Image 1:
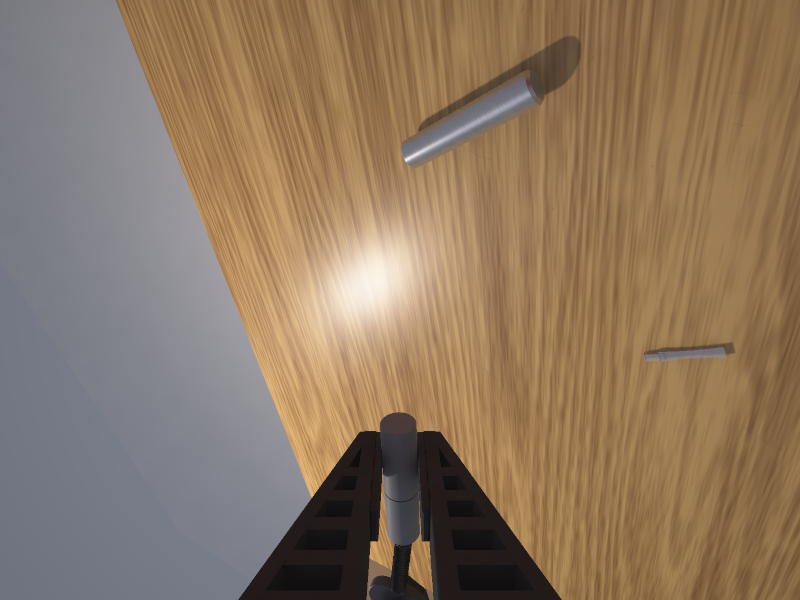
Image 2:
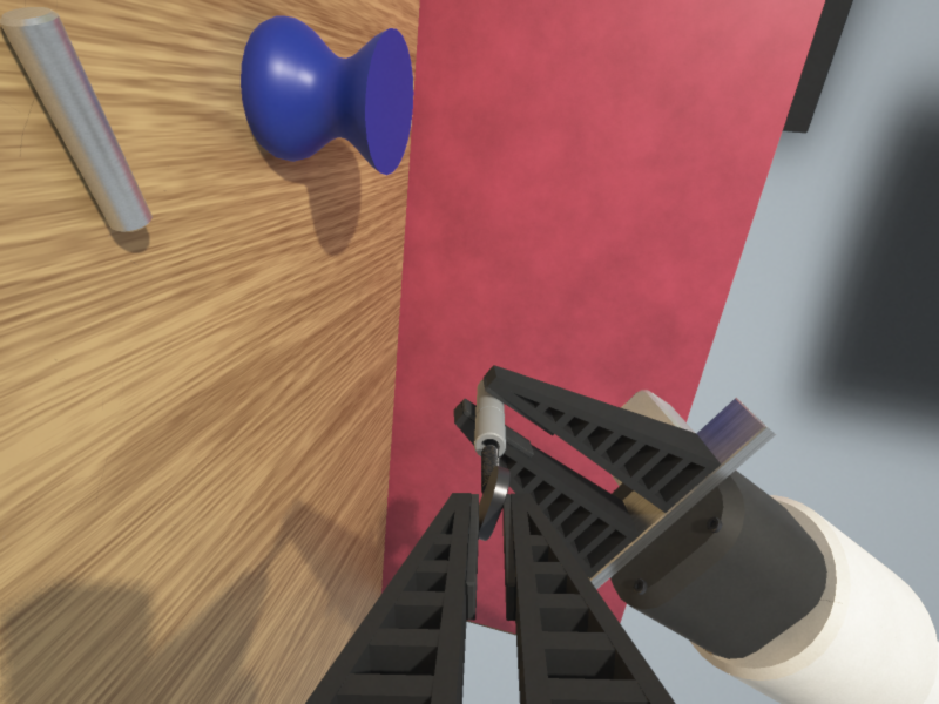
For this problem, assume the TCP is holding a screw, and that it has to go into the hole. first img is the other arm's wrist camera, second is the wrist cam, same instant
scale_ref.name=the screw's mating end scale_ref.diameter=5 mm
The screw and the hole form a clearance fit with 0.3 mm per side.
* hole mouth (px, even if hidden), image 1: x=403, y=532
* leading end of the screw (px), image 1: x=403, y=540
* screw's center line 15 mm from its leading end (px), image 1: x=399, y=574
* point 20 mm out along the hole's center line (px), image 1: x=406, y=583
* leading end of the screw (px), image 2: x=490, y=452
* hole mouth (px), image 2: x=490, y=446
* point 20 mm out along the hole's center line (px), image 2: x=489, y=491
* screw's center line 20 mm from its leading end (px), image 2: x=491, y=489
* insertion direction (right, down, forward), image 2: [0.04, -0.39, 0.92]
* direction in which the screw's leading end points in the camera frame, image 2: [0.02, -0.27, 0.96]
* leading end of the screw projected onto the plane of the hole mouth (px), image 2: x=490, y=446
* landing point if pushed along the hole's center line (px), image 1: x=403, y=532
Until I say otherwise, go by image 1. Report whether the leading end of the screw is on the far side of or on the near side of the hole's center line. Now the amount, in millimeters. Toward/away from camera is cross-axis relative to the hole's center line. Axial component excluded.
0 mm
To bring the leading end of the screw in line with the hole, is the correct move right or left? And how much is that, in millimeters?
0 mm
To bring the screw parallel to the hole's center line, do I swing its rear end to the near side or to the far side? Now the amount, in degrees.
near side, 4.4°
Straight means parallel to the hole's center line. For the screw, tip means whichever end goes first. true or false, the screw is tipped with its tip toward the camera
true
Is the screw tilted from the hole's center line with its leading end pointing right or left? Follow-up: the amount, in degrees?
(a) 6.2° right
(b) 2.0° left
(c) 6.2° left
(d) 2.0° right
a
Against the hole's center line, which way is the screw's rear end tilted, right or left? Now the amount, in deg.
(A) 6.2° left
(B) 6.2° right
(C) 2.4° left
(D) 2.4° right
A
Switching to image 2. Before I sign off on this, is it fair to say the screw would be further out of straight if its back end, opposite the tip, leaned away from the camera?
No
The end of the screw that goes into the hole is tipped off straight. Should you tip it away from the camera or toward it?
toward
